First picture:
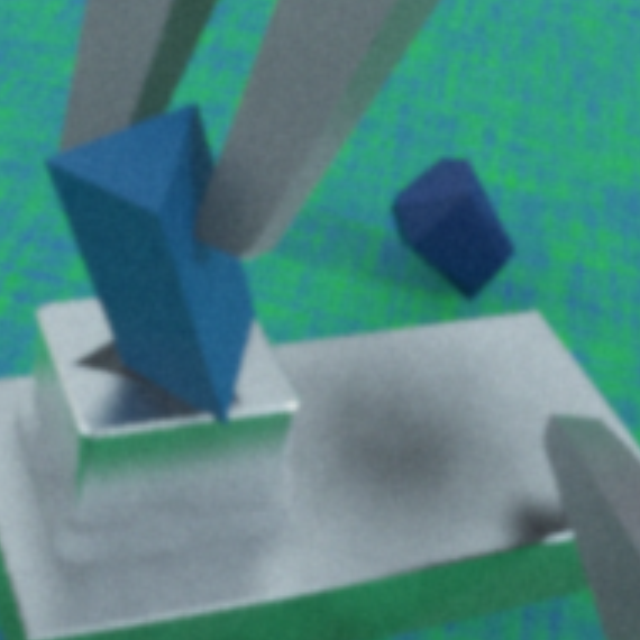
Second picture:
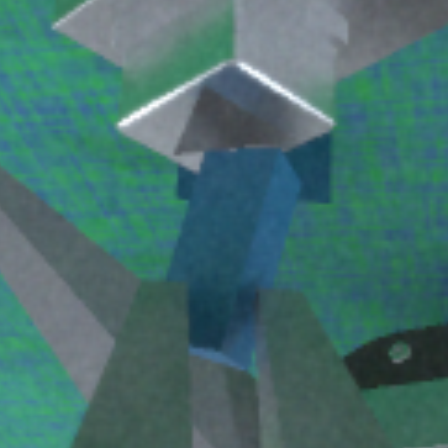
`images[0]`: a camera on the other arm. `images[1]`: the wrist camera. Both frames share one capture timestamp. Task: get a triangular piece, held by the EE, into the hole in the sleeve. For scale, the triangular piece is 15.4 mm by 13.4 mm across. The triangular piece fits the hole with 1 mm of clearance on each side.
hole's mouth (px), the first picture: (166, 352)
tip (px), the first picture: (201, 366)
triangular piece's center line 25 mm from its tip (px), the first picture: (143, 190)
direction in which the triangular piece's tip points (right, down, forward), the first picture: [0.28, 0.68, 0.67]
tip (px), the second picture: (261, 160)
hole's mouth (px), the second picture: (224, 128)
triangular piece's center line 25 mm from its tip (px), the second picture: (213, 325)
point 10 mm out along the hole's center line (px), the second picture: (221, 188)
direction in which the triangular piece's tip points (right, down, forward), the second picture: [0.29, -0.93, 0.21]
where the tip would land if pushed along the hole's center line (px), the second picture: (262, 142)
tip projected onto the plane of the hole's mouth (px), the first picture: (197, 388)
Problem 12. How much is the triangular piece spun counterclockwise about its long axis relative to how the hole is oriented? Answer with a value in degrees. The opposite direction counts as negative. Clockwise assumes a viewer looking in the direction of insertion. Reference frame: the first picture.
-32
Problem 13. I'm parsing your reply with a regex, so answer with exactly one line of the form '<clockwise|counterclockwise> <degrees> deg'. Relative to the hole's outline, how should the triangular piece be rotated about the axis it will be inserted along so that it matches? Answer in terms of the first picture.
counterclockwise 32 deg
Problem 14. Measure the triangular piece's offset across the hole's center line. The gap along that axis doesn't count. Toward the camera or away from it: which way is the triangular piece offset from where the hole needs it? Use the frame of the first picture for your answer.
Toward
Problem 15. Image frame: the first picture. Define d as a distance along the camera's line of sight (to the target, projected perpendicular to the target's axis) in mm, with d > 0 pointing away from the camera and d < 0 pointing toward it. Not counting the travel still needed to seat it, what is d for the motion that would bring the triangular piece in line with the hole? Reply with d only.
5.1
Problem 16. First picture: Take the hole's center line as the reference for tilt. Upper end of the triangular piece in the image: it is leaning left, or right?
left
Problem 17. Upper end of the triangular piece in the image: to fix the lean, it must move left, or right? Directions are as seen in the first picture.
right
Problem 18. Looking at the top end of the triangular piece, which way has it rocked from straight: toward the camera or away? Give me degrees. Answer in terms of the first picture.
Toward the camera, 9°
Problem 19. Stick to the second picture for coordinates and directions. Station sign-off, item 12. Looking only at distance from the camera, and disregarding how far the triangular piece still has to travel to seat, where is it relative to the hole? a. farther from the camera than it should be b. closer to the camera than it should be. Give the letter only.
a
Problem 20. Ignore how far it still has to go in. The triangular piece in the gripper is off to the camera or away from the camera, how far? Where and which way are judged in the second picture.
Away from the camera, 3.4 mm.
